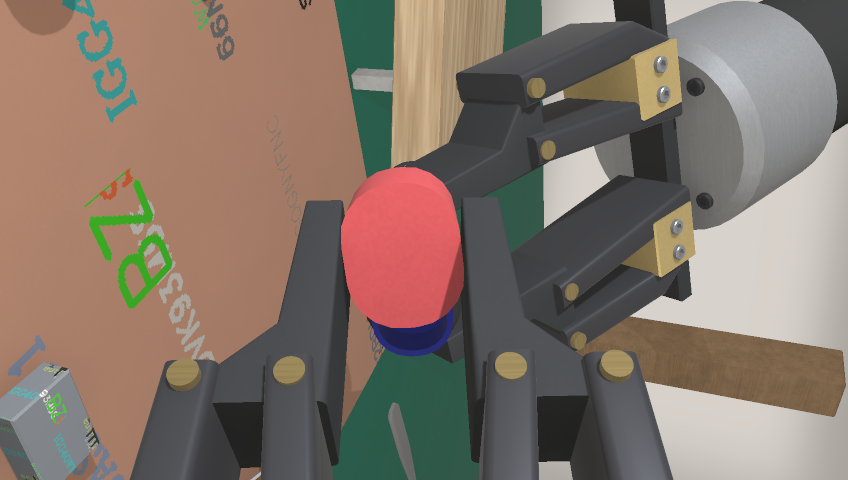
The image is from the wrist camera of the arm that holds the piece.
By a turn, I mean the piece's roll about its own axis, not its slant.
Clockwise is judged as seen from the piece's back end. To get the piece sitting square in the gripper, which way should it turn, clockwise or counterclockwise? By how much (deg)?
clockwise, 6 deg
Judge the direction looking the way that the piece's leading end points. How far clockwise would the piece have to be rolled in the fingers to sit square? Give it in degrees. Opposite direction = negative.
6
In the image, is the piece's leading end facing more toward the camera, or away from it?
away
